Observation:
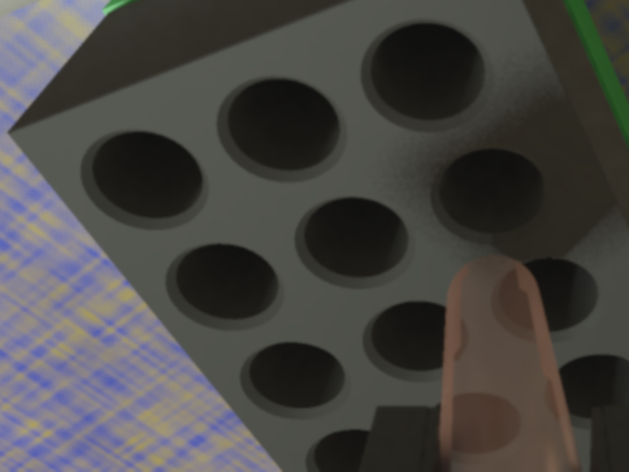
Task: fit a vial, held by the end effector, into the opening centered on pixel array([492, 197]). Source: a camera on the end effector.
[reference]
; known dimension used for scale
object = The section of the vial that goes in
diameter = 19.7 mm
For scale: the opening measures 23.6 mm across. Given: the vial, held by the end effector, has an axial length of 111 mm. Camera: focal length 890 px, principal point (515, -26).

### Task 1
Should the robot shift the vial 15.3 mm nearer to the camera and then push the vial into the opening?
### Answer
Not yet. Swing the vial's back end 2.1° to the left and 25.9° further from the camera, pivoting on its tip. Then make that move, and guide it straight in.

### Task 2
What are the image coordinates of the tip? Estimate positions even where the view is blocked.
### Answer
(493, 300)

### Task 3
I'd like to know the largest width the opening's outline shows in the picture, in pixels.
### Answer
108

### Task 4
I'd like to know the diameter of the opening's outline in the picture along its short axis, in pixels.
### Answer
85

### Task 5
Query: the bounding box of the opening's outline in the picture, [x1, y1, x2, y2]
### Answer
[438, 153, 546, 238]

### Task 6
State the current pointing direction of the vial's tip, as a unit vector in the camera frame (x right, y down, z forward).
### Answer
[-0.06, 0.00, 1.00]

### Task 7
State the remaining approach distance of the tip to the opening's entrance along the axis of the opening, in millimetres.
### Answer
14.5 mm

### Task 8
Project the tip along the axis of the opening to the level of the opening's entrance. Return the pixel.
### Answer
(493, 251)

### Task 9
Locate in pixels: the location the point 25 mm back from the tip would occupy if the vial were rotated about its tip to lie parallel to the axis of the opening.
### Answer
(492, 402)
